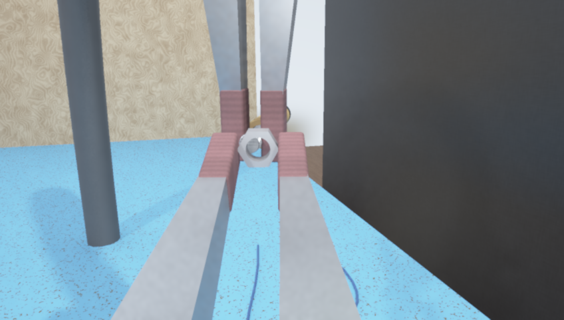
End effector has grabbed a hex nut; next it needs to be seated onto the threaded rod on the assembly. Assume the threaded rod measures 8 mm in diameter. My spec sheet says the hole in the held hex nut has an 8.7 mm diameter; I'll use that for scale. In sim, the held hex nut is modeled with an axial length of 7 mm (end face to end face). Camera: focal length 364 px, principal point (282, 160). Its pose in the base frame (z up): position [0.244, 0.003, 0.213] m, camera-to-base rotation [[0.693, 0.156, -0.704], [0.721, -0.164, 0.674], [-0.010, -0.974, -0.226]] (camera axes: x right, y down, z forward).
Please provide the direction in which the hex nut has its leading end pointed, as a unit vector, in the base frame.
[-0.72, 0.69, 0.03]
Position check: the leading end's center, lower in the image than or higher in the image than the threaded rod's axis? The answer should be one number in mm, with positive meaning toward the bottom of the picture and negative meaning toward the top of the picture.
0.1
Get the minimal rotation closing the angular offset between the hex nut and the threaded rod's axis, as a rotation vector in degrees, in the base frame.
[-1, -1, -6]
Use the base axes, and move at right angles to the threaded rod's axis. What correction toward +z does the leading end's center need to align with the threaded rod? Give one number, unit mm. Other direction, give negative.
0.2
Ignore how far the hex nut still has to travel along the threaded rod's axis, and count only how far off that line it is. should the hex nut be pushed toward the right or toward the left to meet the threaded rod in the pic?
toward the left
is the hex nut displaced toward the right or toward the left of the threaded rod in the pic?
toward the right
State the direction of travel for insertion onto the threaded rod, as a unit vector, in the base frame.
[-0.64, 0.77, 0.00]
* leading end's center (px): (259, 145)
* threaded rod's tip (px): (249, 144)
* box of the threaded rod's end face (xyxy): [239, 134, 259, 154]
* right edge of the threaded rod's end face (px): (259, 144)
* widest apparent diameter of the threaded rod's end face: 21 px
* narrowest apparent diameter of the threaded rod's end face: 20 px
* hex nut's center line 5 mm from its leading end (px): (258, 148)
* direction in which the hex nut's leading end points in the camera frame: [0.00, -0.26, 0.97]
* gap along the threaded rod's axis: 1.6 mm
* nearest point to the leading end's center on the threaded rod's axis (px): (248, 144)
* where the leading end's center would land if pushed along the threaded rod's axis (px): (259, 144)
